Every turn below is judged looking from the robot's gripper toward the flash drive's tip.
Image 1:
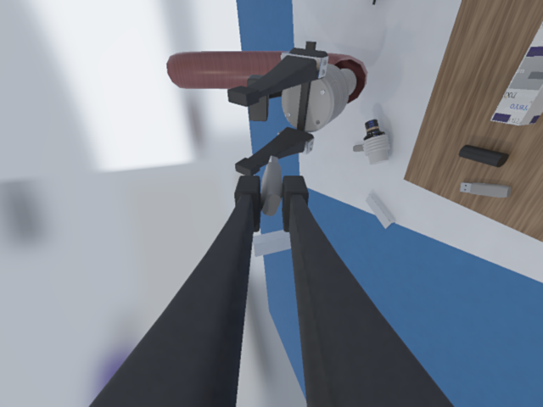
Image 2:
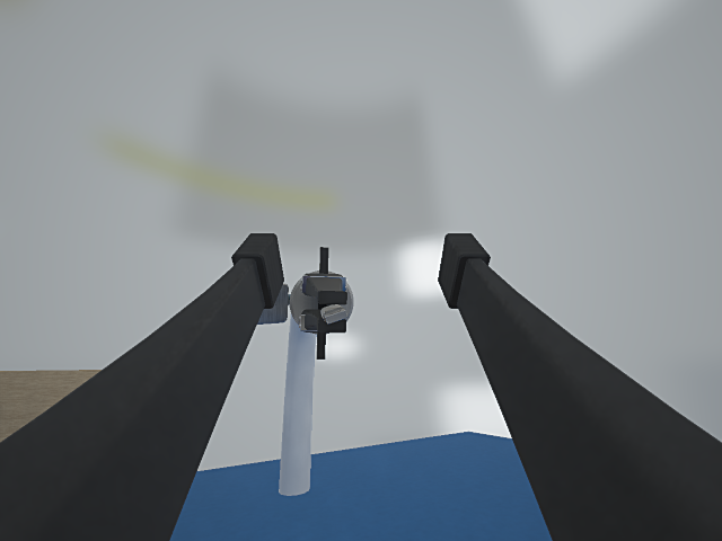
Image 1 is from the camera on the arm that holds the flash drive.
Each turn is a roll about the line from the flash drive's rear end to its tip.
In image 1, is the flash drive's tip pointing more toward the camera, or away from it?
away
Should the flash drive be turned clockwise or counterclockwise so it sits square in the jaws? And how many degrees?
counterclockwise, 19°
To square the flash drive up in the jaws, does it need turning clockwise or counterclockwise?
counterclockwise
